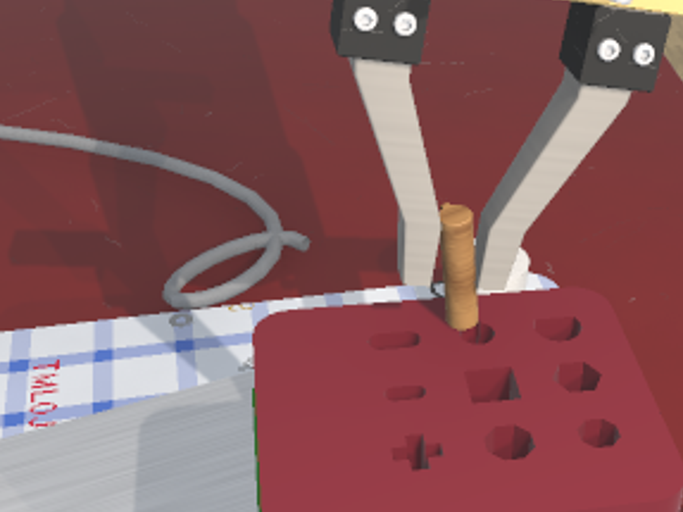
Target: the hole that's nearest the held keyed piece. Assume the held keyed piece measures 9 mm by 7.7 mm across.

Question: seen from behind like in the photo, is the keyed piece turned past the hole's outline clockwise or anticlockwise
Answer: anticlockwise
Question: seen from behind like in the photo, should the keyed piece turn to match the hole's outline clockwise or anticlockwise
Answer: clockwise
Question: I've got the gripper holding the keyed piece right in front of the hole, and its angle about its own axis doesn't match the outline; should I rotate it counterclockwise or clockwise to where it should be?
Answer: Rotate it 19° clockwise.
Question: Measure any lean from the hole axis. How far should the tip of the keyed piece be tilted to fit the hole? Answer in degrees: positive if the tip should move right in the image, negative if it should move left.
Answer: -5°
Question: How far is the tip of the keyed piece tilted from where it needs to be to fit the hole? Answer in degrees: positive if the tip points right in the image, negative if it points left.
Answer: +5°
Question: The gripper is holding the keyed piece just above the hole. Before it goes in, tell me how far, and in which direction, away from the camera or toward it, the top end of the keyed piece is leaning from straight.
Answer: 4 degrees, toward the camera
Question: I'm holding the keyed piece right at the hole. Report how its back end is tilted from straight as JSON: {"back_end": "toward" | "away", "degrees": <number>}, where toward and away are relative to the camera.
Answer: {"back_end": "toward", "degrees": 4}
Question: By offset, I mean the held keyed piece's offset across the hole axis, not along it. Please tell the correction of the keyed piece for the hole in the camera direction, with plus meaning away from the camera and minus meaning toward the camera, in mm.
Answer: -4.1 mm
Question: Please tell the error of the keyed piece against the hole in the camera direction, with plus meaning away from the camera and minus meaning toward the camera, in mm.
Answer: +4.1 mm
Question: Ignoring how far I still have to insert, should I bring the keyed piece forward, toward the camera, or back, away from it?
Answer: I should bring it forward.
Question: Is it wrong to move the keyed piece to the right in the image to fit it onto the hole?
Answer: No
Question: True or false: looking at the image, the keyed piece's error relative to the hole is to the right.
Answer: False
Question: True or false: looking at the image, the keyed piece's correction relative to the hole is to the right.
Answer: True
